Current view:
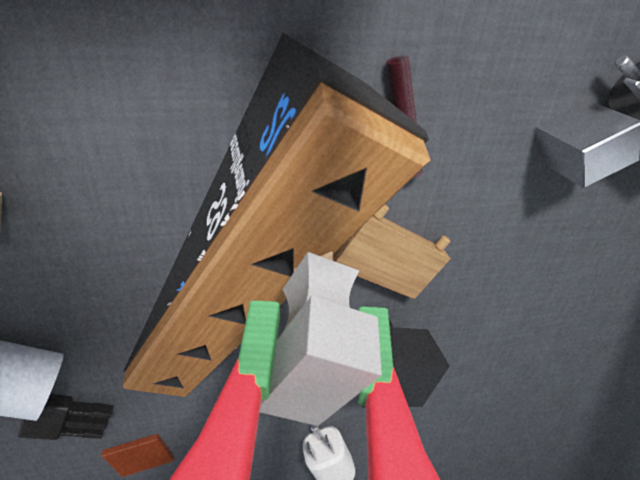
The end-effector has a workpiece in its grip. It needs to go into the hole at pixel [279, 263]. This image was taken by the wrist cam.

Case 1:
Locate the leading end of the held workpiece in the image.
(320, 266)
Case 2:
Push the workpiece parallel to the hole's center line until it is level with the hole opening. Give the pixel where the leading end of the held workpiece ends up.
(320, 261)
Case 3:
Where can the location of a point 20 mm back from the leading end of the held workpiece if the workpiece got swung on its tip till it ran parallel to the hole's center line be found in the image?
(324, 321)
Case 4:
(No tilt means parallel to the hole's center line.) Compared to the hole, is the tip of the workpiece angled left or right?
Right.
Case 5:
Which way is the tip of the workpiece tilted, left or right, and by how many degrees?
Right, 6 degrees
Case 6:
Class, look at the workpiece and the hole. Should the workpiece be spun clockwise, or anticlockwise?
clockwise
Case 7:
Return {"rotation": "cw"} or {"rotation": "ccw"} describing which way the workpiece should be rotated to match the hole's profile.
{"rotation": "cw"}
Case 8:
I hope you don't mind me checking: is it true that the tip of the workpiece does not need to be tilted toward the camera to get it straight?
No
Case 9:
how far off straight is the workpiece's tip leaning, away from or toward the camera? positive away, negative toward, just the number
+6°
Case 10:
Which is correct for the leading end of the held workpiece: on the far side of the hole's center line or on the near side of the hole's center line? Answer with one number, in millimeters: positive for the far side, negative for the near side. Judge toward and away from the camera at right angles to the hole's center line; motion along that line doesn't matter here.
-0.3
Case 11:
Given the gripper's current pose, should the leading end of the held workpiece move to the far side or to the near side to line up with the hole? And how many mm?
0.3 mm to the far side
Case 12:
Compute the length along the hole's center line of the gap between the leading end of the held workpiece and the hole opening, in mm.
2.2
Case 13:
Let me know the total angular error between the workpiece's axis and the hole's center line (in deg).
9
